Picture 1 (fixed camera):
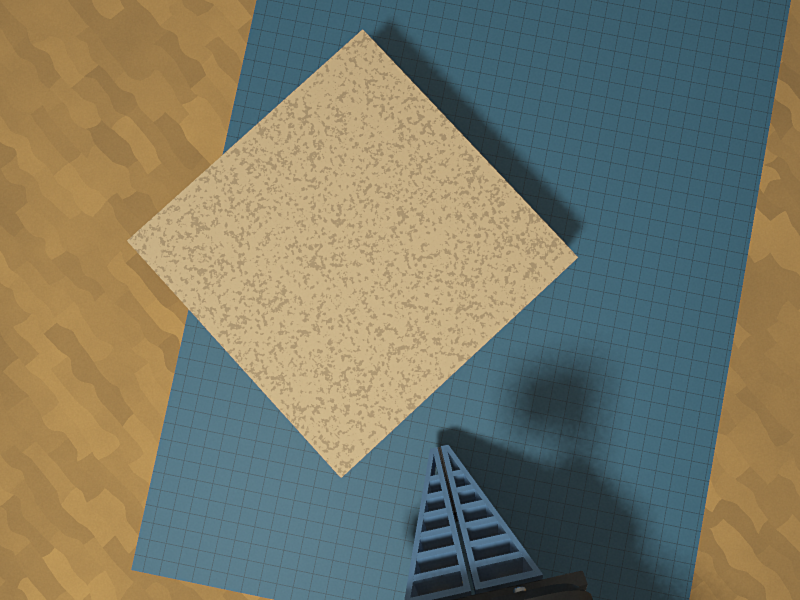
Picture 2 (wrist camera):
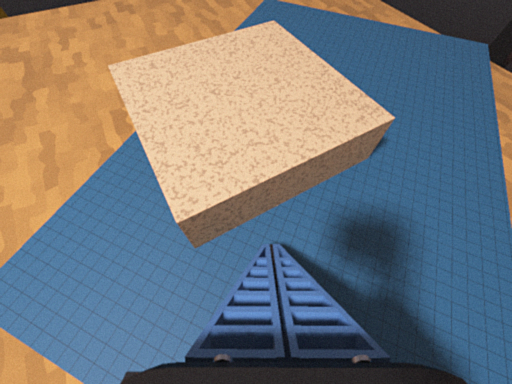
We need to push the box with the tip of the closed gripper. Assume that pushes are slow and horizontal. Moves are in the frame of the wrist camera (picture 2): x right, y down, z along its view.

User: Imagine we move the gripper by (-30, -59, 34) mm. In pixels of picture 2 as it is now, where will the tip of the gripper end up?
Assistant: (224, 157)

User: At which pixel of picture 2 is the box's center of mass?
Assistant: (241, 113)

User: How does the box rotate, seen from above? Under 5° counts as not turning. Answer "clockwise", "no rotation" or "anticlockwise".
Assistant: clockwise

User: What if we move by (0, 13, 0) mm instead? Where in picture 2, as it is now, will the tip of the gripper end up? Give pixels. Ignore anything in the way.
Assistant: (270, 275)
